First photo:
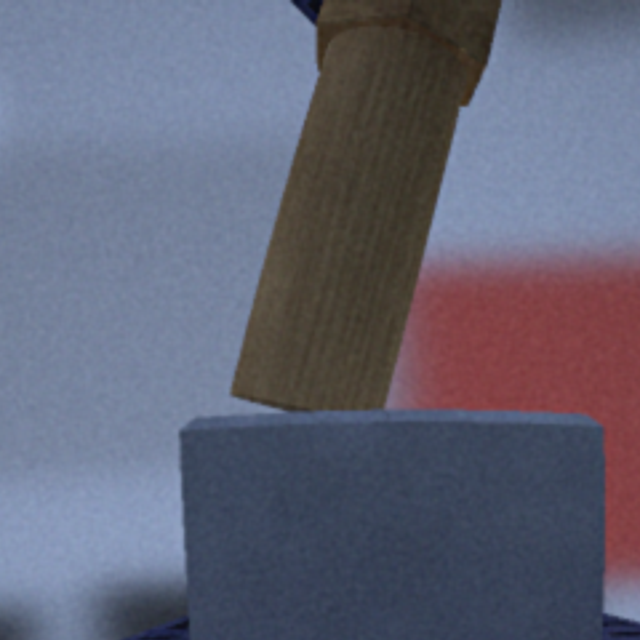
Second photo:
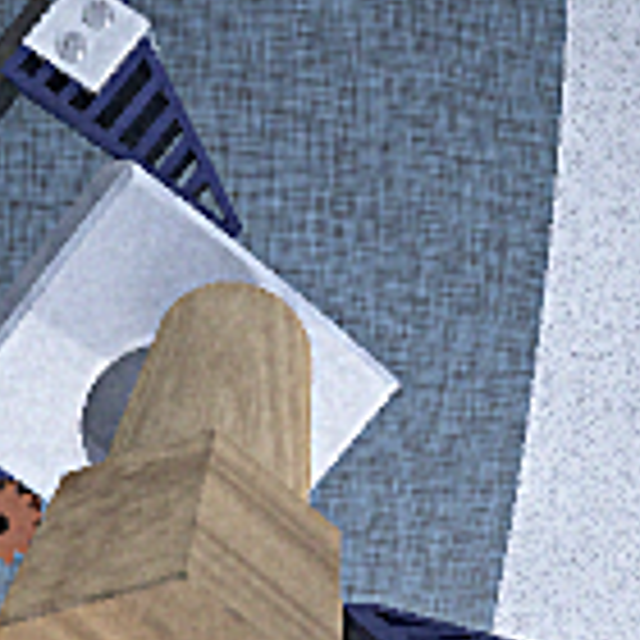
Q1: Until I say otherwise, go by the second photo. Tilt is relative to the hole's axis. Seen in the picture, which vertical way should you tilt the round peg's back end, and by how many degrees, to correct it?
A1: Up, 10.5°

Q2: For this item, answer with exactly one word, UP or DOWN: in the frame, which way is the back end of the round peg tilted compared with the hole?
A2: DOWN

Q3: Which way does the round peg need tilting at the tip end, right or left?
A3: Left

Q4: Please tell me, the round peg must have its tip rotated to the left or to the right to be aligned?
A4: To the left.

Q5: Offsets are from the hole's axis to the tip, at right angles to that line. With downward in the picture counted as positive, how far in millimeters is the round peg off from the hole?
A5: -13.6 mm

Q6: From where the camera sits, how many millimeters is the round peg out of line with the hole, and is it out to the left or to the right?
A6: 9.7 mm, to the right

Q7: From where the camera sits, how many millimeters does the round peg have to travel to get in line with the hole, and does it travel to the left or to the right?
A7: 9.7 mm, to the left

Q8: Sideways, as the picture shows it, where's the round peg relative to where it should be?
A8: Too far right
